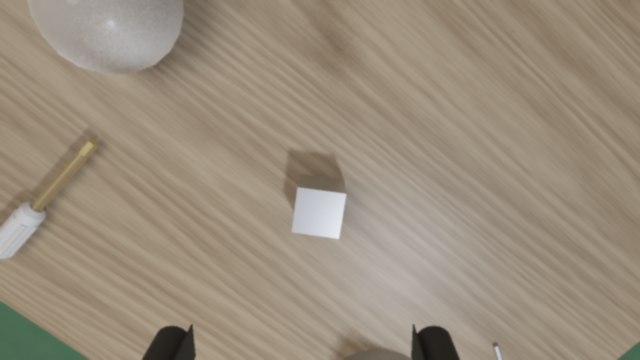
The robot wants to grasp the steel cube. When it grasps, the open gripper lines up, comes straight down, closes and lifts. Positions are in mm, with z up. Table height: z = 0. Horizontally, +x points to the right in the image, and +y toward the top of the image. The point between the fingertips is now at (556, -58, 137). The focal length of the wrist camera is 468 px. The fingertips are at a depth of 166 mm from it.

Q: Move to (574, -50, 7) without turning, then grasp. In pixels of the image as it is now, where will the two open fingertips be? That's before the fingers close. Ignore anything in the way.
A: (280, 198) and (405, 197)

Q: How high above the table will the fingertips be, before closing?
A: 7 mm

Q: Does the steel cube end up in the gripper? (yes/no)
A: yes
